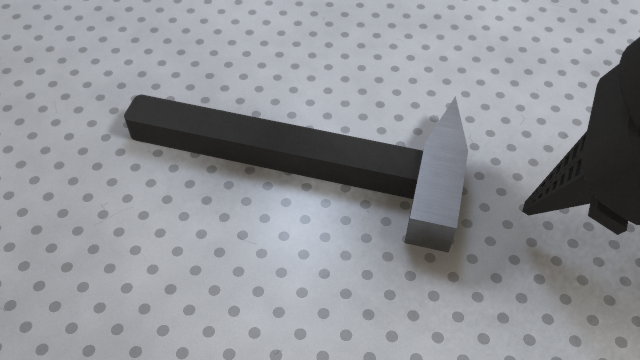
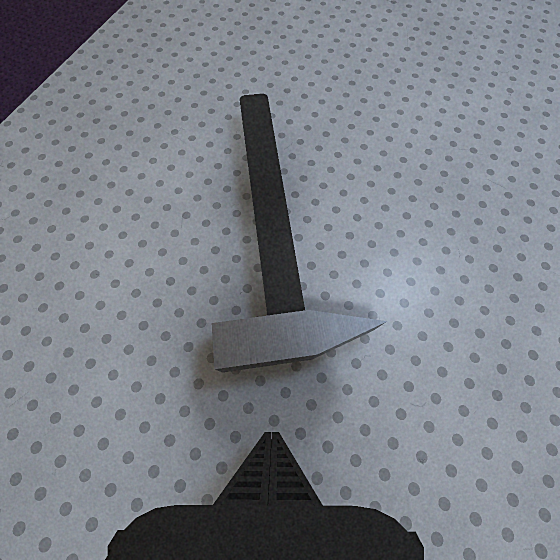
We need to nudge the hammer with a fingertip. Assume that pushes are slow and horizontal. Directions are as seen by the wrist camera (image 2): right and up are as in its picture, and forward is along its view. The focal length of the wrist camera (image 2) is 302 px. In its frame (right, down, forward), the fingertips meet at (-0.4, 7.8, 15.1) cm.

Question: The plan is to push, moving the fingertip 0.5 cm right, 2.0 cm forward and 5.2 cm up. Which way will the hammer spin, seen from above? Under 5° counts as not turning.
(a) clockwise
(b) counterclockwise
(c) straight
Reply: c

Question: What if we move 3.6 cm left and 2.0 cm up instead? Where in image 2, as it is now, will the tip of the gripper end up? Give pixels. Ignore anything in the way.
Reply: (198, 396)

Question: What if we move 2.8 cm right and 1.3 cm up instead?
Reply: (328, 410)
